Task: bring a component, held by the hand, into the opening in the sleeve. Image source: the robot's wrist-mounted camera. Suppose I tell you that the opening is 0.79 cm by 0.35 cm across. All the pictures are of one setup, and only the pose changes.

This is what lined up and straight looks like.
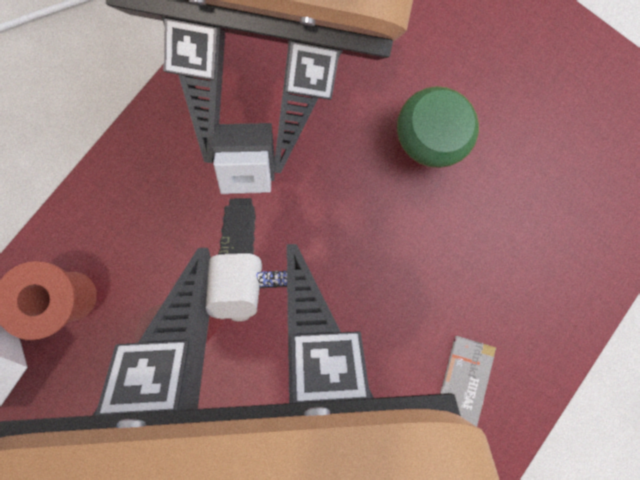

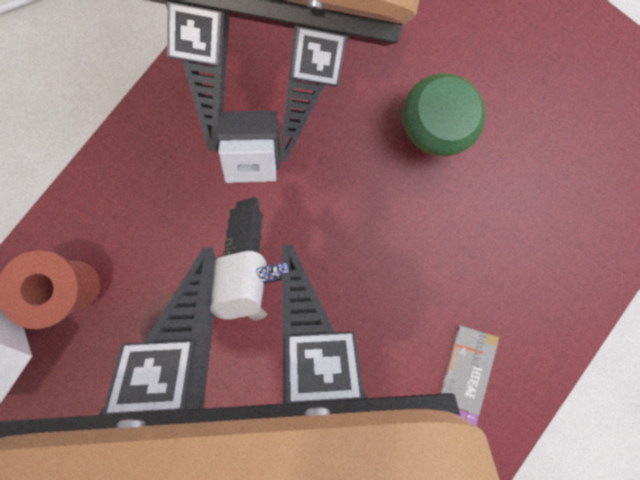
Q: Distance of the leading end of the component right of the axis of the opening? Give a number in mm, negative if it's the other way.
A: 1
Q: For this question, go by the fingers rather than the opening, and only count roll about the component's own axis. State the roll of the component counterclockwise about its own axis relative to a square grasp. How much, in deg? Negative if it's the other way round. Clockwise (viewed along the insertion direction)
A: 18
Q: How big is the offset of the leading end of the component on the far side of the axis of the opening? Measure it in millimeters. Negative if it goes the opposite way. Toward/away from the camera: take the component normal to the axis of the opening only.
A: 4
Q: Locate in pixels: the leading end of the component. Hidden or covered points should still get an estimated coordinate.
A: [248, 202]

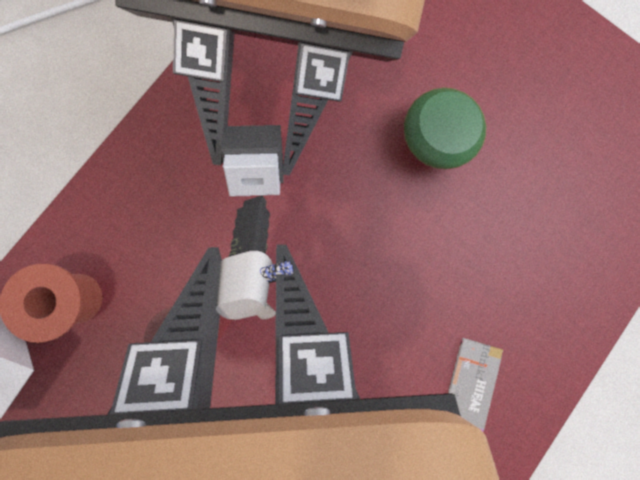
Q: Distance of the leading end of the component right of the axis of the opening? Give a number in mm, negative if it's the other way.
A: 1
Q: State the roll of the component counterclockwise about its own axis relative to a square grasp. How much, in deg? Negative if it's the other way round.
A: 23
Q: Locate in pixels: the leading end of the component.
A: [255, 200]

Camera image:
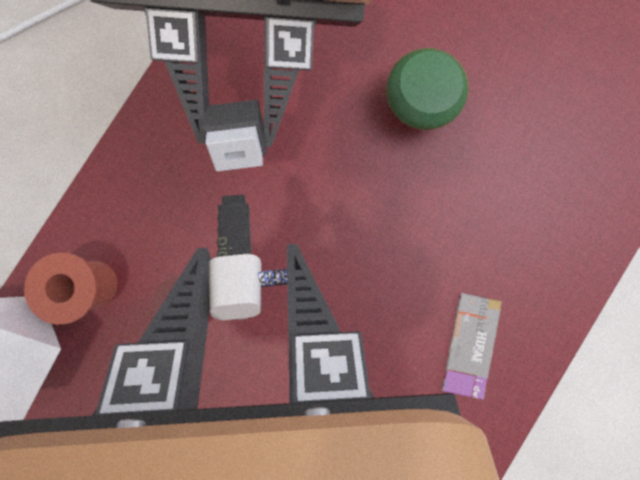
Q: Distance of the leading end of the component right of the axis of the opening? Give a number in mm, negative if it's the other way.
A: 0
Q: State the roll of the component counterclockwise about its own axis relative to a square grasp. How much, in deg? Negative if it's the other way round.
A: 0
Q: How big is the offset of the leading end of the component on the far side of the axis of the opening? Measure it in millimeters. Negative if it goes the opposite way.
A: -2
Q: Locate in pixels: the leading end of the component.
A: [233, 198]

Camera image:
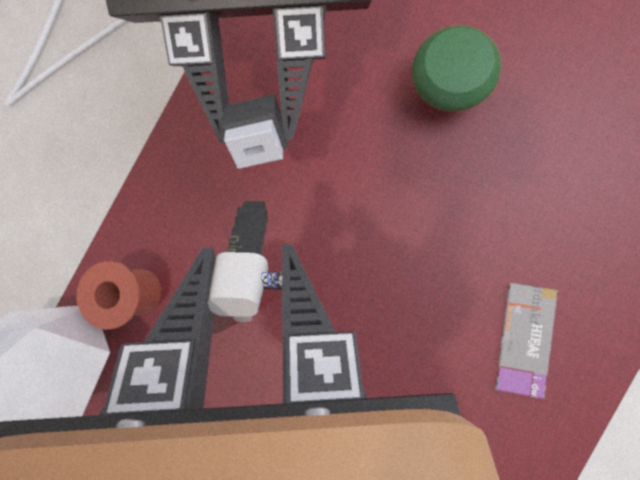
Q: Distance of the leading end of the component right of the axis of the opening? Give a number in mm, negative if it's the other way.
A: 2
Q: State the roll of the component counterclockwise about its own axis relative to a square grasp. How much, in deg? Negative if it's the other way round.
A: 0
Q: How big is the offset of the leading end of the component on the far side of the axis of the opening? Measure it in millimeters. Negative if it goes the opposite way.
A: 3
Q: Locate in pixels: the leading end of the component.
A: [255, 204]

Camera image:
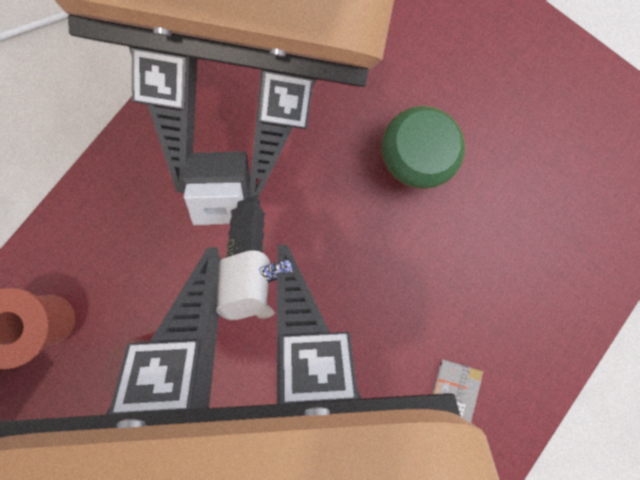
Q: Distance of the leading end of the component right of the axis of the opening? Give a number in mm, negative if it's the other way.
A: 11
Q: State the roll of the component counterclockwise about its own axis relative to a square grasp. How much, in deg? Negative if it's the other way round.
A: 22
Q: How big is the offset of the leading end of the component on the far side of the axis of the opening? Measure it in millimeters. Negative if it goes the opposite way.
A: -7
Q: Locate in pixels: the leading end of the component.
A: [248, 201]

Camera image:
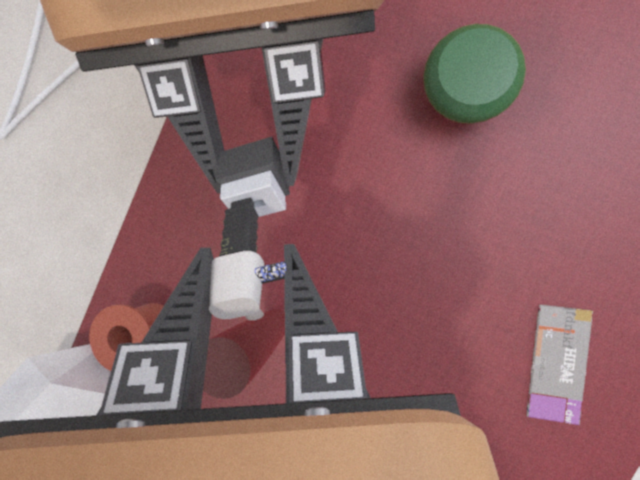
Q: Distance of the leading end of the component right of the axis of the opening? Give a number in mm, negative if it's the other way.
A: -4
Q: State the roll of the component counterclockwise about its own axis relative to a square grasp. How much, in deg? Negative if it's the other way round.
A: 15
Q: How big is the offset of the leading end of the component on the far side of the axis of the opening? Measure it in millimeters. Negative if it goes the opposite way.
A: -1
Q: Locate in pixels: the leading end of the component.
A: [242, 202]

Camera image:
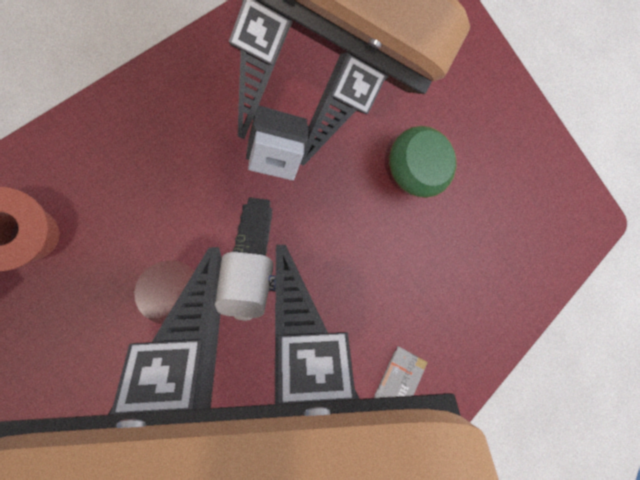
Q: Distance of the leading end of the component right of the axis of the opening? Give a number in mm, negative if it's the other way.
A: -5
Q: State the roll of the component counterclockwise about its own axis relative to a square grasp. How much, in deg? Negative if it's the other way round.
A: -7
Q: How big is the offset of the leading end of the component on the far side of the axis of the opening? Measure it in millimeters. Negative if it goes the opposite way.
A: -1
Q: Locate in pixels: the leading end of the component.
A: [259, 201]
